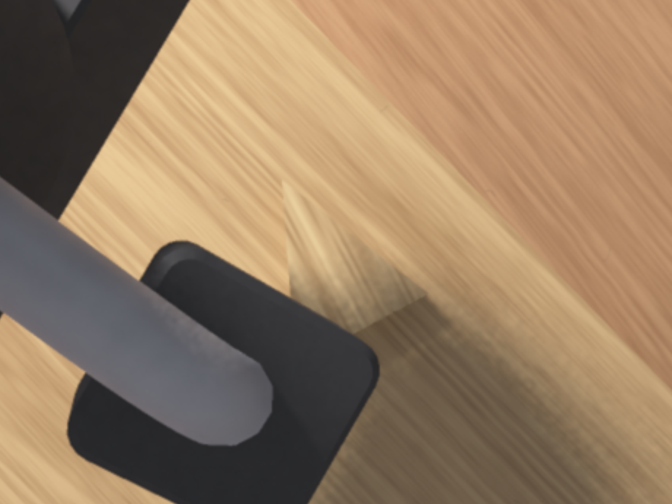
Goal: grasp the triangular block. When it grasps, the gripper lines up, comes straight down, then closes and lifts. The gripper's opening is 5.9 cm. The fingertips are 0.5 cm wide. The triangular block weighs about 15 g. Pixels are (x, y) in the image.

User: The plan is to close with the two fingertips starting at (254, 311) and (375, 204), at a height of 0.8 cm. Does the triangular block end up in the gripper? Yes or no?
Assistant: Yes
